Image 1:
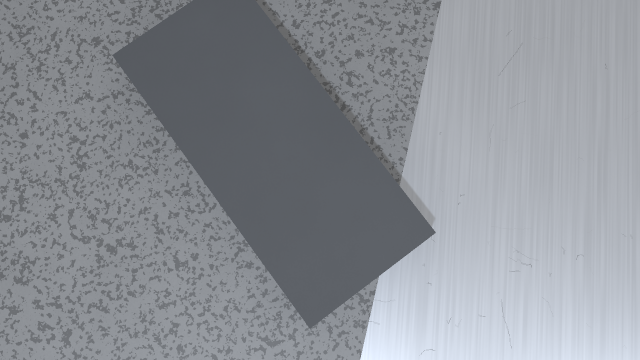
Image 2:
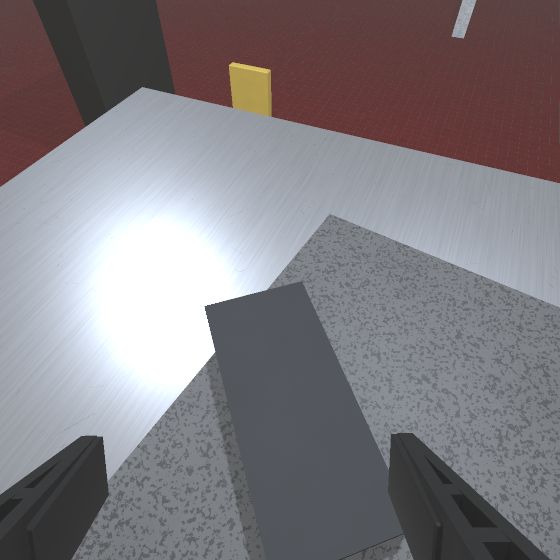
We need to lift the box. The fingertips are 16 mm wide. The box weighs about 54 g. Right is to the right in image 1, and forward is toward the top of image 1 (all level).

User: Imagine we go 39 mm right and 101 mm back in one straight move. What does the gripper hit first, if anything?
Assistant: Nothing
